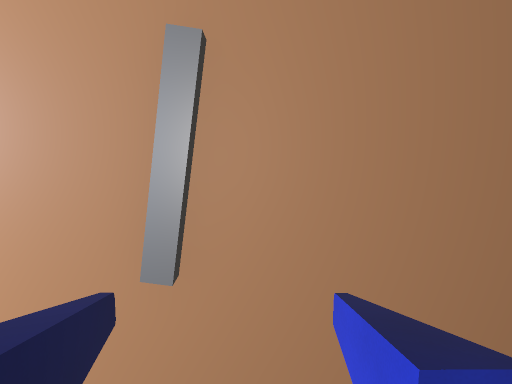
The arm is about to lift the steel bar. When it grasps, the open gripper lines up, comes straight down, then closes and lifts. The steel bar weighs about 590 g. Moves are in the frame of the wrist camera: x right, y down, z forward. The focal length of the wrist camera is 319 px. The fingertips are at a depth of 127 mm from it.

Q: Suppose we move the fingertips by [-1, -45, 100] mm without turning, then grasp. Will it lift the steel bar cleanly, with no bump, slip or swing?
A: No
